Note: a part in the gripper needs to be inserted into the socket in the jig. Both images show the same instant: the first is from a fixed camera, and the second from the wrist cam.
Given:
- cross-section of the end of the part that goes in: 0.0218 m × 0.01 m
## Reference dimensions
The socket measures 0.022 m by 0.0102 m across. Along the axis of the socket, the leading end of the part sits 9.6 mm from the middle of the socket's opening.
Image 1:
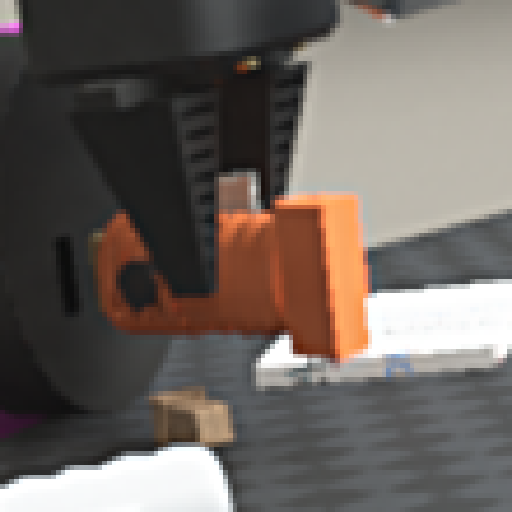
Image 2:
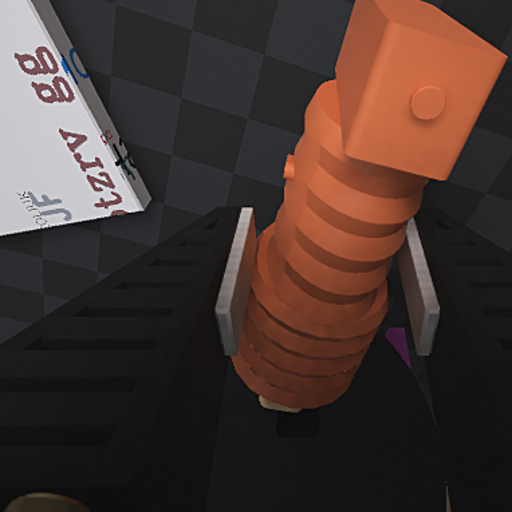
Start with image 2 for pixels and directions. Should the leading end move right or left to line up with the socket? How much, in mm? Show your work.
Leading end at (283, 369), socket at (300, 393)
Gap along the axis ≈ 9.6 mm
Pushed straight in, it lands at (285, 393)
Its miss has a component of 14.7 px left
Scale that way ≈ 3.99 px/mm
Offset = 14.7 / 3.99 = 3.7 mm
Answer: right, 3.7 mm
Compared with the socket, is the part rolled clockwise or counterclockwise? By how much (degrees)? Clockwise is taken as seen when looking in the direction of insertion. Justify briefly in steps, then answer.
Across its leading end, its midline runs from (264, 366) to (302, 373)
Matched to the socket, that would run from (264, 365) to (302, 373)
So it's rolled about 1° counterclockwise
Answer: counterclockwise, 1°
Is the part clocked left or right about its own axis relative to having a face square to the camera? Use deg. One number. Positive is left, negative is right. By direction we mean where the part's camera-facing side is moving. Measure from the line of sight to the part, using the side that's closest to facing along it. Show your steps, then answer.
Across its leading end, its midline runs from (264, 366) to (302, 373)
Square to the camera, that would run from (265, 362) to (302, 377)
So it's rolled about 13° right
Answer: -13
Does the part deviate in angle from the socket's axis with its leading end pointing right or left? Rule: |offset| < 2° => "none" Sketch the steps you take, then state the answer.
Leading end at (283, 369)
50 mm back along its center line: (346, 200)
If it were straight, that would be at (269, 195)
The difference has a component of 76.5 px right
At about 5.53 px/mm, that's 76.5 / 5.53 = 13.8 mm
Its rear end leans asin(13.8 / 50) = 16° that way, so its leading end points left
Answer: left
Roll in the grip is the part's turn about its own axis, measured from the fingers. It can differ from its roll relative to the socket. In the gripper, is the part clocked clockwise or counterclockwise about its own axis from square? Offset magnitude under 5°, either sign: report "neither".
neither
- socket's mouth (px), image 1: (67, 276)
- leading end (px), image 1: (105, 271)
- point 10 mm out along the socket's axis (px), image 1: (100, 274)
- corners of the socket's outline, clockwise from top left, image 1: (53, 239), (71, 233), (82, 313), (64, 319)
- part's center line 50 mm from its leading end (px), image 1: (245, 275)
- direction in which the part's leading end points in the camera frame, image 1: [-0.79, -0.02, 0.61]
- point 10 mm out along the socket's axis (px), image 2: (298, 368)
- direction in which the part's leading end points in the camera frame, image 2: [-0.28, 0.82, 0.50]
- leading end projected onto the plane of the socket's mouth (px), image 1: (74, 274)
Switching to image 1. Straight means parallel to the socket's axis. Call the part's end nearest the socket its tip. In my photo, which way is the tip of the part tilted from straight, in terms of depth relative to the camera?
Away from the camera
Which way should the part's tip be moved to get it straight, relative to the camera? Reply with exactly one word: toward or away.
toward
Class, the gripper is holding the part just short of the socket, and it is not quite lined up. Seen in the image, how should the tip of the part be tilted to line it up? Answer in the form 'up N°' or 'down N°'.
down 4°
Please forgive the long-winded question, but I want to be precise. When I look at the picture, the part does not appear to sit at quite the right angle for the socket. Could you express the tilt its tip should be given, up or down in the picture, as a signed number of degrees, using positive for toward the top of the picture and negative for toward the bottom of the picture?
-4°
